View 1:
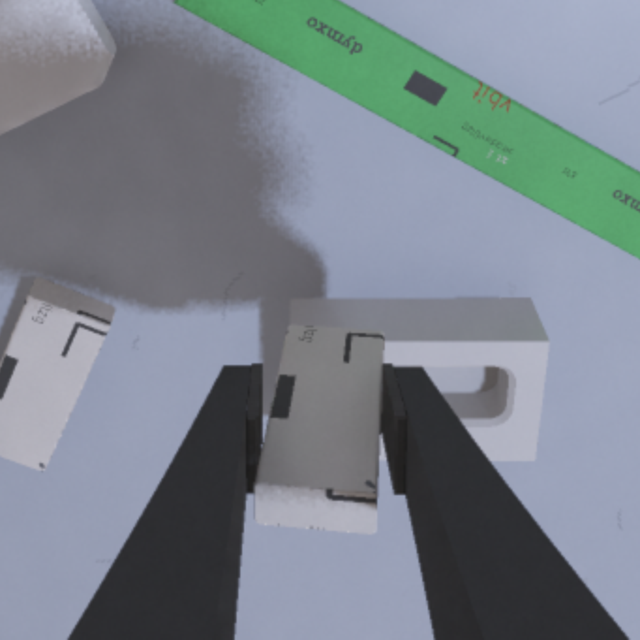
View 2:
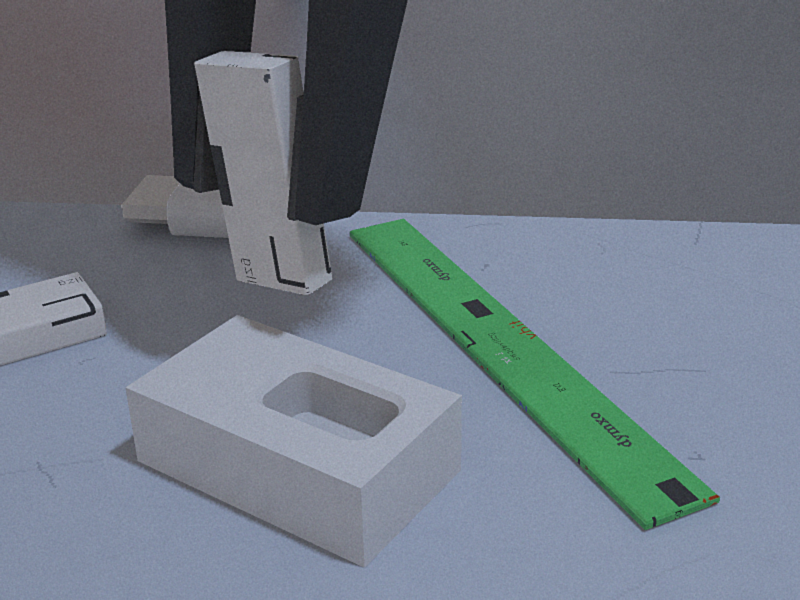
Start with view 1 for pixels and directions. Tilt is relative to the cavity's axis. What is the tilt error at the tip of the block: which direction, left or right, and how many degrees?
Right, 6°

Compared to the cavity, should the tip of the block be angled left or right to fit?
Left.

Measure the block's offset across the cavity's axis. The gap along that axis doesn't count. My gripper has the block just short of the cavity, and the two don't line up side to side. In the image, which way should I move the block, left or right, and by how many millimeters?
Right, 23.7 mm

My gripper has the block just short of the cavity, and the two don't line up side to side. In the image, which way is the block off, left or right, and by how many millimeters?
Left, 23.7 mm

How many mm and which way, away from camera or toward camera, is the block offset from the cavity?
25.1 mm toward the camera.
